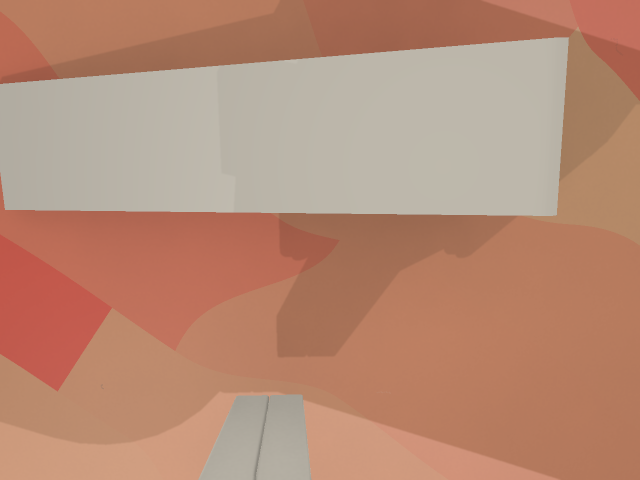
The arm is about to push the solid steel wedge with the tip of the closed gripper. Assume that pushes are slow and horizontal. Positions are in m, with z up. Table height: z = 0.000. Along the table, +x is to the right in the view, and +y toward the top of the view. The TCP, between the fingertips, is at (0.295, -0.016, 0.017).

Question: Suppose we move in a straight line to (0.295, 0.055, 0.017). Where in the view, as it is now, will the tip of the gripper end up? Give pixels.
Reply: (266, 93)

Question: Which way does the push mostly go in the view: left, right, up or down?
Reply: up

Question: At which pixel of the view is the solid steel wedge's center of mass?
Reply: (312, 141)

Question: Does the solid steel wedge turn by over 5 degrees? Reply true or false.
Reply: true

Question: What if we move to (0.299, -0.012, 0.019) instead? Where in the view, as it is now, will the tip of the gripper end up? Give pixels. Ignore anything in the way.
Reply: (287, 402)

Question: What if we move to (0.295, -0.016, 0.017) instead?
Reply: (269, 417)
